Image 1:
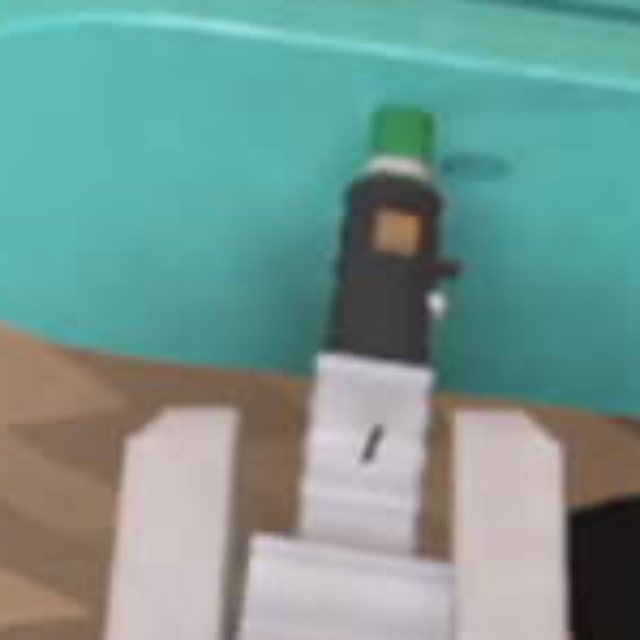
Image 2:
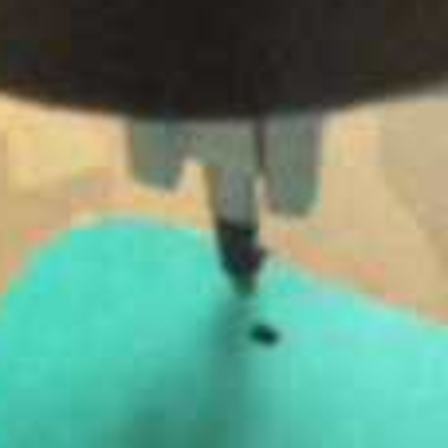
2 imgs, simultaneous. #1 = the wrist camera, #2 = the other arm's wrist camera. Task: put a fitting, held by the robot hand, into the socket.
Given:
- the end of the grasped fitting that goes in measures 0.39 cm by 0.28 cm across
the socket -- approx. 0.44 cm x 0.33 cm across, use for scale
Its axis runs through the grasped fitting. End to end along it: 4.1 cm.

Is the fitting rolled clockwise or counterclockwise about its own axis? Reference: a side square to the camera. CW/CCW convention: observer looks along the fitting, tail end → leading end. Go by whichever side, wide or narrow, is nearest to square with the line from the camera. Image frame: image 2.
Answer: Clockwise
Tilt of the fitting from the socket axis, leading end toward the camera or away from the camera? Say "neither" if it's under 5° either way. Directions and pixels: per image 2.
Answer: neither
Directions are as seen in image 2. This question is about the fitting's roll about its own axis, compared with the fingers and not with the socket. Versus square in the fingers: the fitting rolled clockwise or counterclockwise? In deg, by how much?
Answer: Hard to tell from this view: somewhere between 23.0° clockwise and 7.0° counterclockwise. I'd look again from closer, or from another side.
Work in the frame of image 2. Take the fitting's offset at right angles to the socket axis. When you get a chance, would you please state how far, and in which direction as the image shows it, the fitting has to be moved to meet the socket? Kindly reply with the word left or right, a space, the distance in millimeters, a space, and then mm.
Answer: right 2.4 mm
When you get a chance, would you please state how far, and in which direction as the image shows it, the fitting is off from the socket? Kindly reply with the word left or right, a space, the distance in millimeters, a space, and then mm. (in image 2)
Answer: left 2.4 mm
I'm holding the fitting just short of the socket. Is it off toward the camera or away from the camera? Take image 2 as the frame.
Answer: It's off away from the camera.
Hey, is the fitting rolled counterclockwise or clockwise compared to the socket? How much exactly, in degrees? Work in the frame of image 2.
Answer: Hard to tell from this view: somewhere between 14.0° clockwise and 16.0° counterclockwise. I'd look again from closer, or from another side.
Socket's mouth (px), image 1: x=475, y=167
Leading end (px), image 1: x=403, y=117
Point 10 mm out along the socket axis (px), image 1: x=471, y=309
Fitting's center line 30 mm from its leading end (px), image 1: x=347, y=605
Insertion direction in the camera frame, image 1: [0.03, -0.76, 0.64]
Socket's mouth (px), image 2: x=264, y=334
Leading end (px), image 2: x=244, y=287
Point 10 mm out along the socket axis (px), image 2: x=263, y=294
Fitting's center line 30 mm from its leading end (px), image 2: x=224, y=142
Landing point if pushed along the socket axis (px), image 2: x=244, y=289
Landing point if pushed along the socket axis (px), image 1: x=403, y=111
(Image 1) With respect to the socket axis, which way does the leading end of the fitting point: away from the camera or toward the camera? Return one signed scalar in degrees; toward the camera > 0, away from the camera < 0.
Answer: -0.5
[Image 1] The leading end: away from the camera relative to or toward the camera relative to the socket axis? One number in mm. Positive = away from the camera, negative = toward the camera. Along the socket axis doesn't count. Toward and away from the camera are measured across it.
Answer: -6.4
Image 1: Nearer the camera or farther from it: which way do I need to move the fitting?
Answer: Farther from it.
